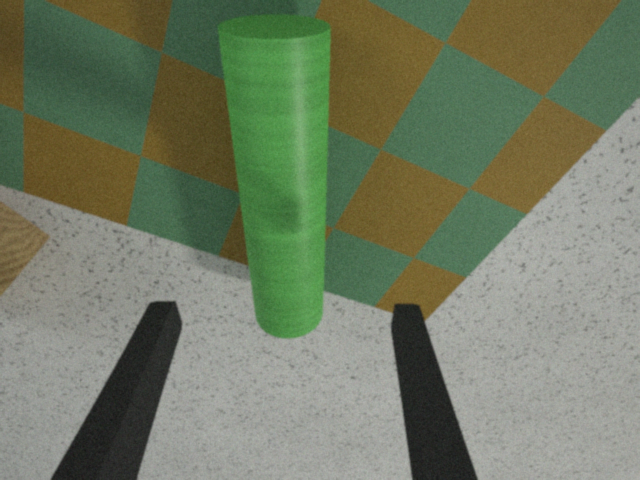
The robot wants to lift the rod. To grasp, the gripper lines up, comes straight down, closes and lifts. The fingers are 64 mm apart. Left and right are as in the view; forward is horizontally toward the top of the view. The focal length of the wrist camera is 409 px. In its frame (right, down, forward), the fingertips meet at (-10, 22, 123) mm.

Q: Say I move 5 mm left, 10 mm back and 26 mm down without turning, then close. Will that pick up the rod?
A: No.

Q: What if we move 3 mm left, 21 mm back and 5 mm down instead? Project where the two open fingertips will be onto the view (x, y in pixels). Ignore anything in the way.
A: (188, 343) and (375, 345)

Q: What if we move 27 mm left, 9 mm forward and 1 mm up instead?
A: (75, 294) and (300, 296)
